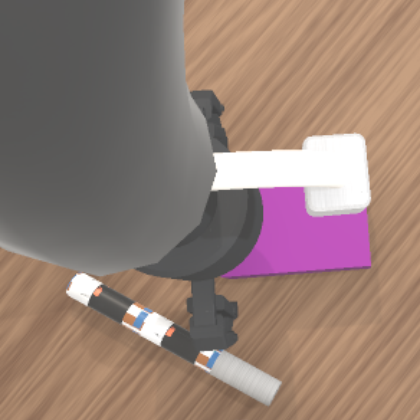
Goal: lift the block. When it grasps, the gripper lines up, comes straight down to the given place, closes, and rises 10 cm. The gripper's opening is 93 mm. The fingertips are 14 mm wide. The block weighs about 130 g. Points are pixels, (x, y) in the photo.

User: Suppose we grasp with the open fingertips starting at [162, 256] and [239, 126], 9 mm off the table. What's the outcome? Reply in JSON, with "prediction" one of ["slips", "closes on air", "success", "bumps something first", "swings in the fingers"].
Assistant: {"prediction": "closes on air"}
